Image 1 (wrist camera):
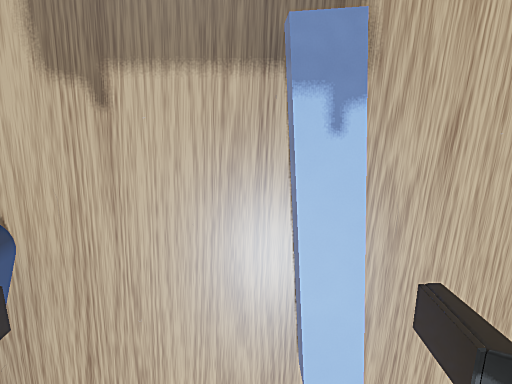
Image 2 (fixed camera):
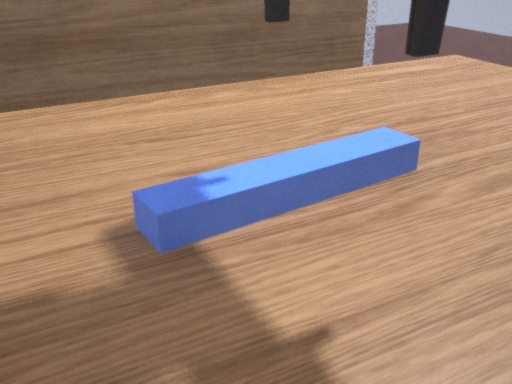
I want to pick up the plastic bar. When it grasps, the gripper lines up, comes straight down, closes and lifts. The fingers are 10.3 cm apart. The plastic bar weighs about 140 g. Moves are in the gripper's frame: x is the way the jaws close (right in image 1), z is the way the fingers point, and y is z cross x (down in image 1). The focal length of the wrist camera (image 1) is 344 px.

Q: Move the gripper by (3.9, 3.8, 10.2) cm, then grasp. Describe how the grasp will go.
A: It's held firmly, and lifts cleanly.

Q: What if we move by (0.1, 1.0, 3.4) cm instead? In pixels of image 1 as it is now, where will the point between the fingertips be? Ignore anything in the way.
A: (225, 277)
